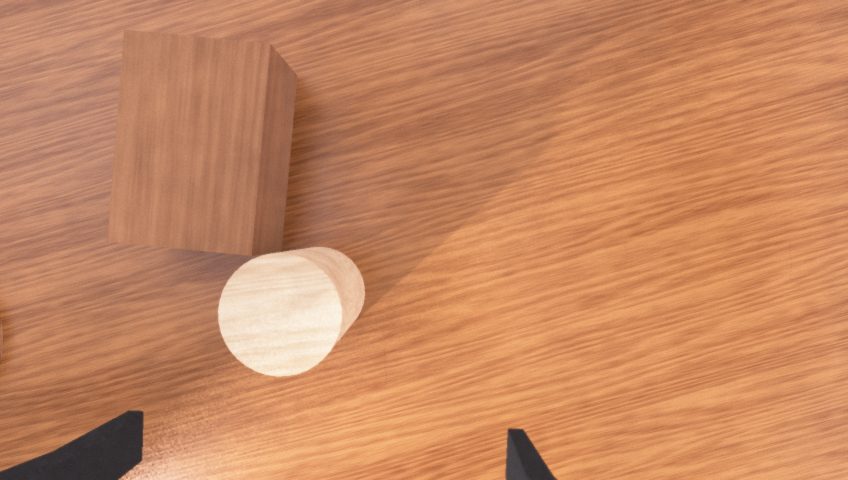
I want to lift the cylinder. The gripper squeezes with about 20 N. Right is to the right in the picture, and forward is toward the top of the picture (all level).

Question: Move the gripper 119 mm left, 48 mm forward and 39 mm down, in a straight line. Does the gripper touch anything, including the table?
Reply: Yes.
